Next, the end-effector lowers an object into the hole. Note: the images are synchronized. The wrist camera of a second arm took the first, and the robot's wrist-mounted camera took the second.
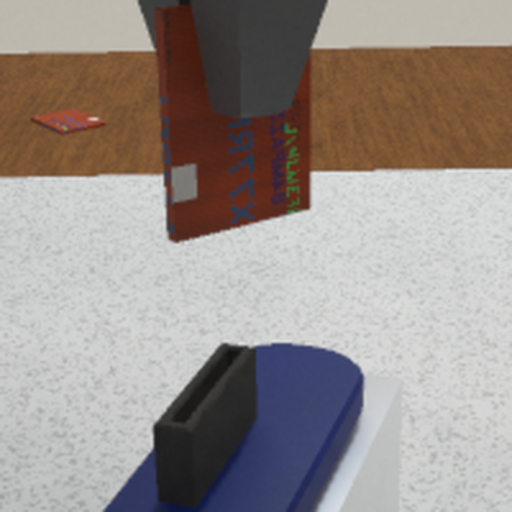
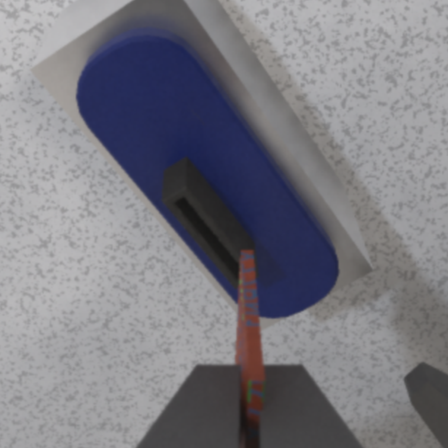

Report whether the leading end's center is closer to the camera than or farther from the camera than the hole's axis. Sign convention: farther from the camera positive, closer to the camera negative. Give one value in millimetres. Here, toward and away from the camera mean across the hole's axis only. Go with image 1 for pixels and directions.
-2.0
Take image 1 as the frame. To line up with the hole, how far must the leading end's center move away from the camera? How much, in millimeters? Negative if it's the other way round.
+2.0
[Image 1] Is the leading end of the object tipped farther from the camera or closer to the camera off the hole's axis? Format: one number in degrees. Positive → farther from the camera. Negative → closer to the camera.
-1.4
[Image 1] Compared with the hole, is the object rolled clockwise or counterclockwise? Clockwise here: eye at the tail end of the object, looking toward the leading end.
clockwise
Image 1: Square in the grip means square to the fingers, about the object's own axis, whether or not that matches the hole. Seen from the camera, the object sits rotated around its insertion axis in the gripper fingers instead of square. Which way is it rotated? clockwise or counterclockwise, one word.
clockwise
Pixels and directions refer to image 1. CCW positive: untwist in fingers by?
+2.8°
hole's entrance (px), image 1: (207, 382)
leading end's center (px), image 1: (242, 224)
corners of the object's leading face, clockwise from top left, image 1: (167, 239), (303, 206), (311, 209), (175, 244)
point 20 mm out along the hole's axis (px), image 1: (201, 266)
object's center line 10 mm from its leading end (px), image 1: (240, 158)
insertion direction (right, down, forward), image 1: [0.01, 0.90, 0.43]
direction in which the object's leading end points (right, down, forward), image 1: [0.01, 0.91, 0.41]
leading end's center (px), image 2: (243, 305)
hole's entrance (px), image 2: (211, 240)
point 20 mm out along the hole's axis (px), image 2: (213, 299)
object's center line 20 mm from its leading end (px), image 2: (248, 384)
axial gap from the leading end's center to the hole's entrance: 27.2 mm
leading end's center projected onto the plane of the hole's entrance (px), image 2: (236, 224)
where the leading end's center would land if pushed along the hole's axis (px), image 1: (247, 386)
